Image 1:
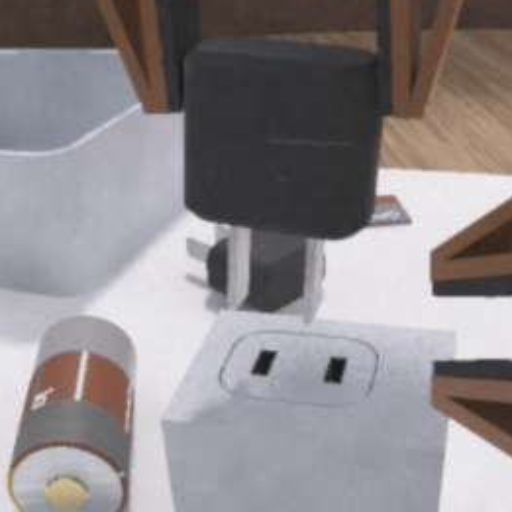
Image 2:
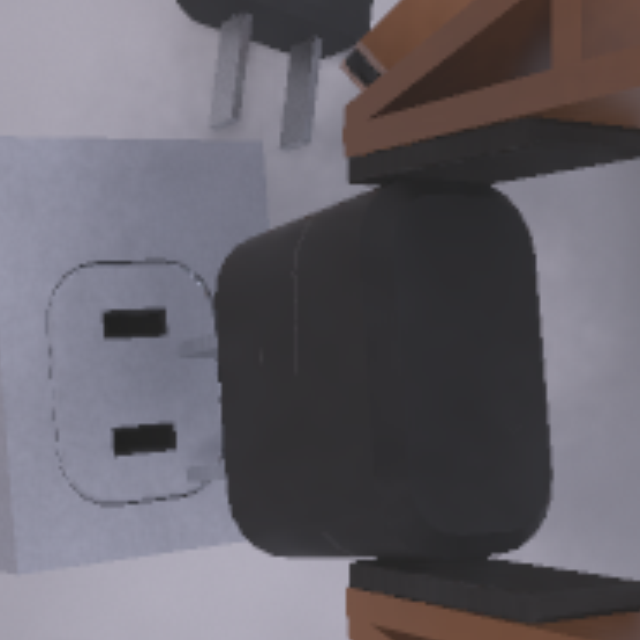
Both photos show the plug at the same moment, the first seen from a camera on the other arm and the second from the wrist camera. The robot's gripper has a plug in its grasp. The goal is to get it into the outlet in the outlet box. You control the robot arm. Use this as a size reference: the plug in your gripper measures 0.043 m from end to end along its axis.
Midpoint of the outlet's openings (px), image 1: [299, 366]
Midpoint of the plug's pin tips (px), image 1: [274, 309]
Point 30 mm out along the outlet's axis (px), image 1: [296, 206]
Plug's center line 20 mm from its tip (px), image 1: [279, 196]
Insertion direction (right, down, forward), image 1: [0.00, 0.84, 0.54]
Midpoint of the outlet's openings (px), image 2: [139, 381]
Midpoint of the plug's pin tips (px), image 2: [207, 412]
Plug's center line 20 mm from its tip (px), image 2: [310, 392]
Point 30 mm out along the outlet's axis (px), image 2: [294, 366]
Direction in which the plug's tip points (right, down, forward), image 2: [-0.45, 0.09, 0.89]
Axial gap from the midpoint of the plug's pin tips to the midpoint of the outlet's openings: 11.8 mm
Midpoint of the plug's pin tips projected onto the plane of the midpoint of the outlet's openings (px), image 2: [153, 414]
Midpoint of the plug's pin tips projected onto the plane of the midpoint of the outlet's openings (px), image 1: [276, 368]
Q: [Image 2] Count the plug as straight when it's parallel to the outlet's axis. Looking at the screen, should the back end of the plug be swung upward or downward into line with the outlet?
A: downward
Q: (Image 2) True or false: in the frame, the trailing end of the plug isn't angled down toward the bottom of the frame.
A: True
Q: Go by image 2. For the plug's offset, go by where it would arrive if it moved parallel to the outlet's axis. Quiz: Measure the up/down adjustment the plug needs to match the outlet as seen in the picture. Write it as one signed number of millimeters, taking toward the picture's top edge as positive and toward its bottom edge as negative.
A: +3.8 mm
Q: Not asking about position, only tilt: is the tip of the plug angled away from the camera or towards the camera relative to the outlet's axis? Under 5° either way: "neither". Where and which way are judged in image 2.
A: neither
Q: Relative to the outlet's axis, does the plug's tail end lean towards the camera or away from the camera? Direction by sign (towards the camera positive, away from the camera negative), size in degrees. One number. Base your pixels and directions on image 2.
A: 3
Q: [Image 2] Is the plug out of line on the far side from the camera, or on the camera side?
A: On the far side from the camera, 1.3 mm.
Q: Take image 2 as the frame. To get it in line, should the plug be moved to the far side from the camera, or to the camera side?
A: To the camera side, 1.3 mm.
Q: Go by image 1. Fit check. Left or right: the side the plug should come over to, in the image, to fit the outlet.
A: Right
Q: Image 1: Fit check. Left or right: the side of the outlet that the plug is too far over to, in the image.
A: Left
